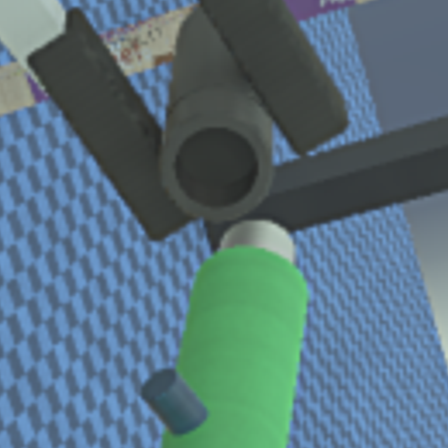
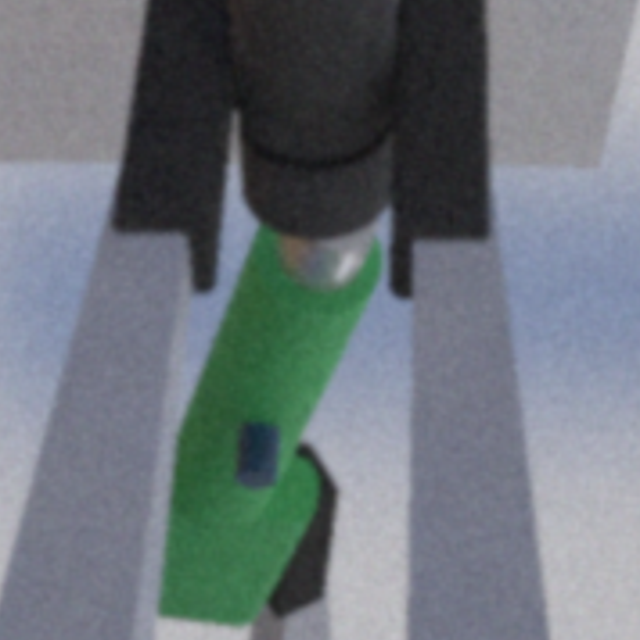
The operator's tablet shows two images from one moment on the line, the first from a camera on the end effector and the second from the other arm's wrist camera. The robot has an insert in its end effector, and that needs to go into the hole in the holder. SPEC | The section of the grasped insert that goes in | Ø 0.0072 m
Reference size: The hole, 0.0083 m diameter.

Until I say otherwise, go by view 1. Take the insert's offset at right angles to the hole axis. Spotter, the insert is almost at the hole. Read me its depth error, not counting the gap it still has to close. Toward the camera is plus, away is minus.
-4.6 mm
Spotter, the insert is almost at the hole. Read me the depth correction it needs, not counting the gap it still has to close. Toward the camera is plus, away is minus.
+4.6 mm
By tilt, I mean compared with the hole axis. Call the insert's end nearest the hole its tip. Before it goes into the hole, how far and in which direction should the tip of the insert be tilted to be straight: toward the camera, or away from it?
17° away from the camera
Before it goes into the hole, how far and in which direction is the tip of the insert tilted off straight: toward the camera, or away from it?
17° toward the camera
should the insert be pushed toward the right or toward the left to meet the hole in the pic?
toward the left
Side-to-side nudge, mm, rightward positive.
-4.3 mm
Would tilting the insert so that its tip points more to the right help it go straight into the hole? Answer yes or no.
no
